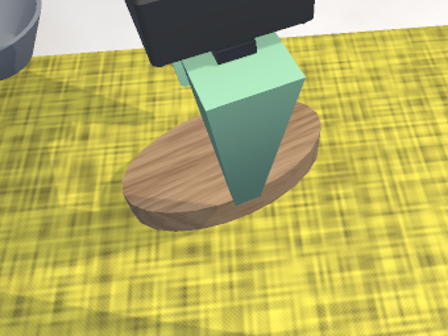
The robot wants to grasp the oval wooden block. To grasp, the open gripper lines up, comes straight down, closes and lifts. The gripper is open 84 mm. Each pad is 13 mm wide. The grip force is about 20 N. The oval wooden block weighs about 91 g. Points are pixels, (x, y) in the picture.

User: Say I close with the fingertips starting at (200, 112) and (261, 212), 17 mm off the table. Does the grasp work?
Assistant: Yes.
